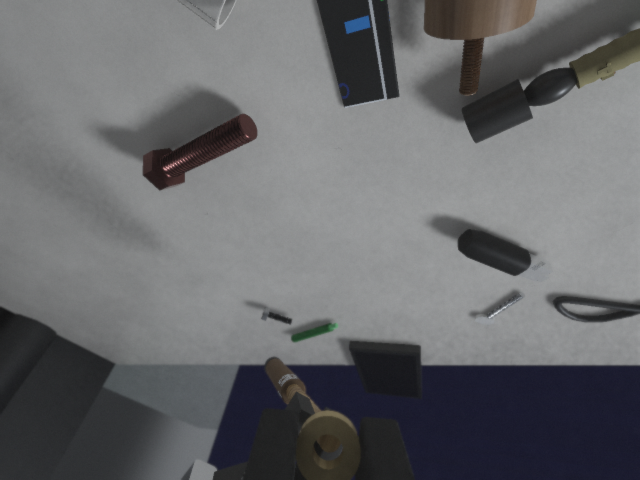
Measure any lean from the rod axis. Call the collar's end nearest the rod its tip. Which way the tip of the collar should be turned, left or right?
It should be turned to the left.
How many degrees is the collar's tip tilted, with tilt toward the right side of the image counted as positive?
18.0°
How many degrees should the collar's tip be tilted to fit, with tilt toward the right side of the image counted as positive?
-18.0°
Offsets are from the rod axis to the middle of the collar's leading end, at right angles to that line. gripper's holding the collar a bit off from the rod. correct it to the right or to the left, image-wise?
to the right
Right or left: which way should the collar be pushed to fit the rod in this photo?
It should be pushed to the right.
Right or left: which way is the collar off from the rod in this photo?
It's off to the left.
